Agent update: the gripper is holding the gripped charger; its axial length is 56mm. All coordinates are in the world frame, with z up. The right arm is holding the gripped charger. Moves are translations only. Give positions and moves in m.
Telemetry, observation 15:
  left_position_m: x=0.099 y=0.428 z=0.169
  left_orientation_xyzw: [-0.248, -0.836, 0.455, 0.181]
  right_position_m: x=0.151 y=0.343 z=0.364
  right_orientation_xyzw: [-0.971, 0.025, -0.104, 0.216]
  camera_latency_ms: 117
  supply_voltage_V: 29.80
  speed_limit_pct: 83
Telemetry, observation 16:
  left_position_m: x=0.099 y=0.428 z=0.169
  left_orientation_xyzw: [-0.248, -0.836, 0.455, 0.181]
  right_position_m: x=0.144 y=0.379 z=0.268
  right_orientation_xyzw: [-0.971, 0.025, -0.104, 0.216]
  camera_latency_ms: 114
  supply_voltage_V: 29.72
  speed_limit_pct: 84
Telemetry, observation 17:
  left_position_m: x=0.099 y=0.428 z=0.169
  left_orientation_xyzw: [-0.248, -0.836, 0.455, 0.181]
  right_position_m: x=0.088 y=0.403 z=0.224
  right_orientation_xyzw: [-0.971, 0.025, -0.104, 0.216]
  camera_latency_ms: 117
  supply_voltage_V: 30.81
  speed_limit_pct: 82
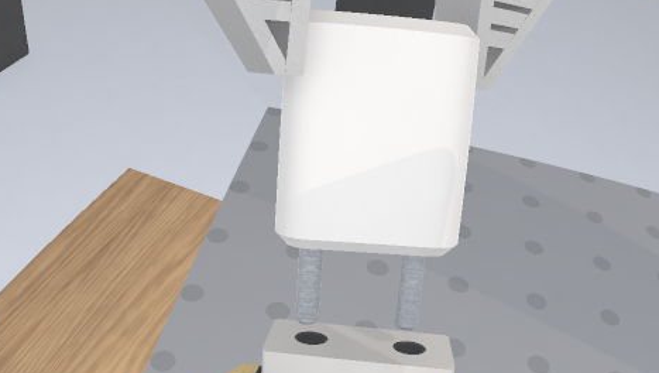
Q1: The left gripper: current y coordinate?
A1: 0.428
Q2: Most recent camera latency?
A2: 117 ms
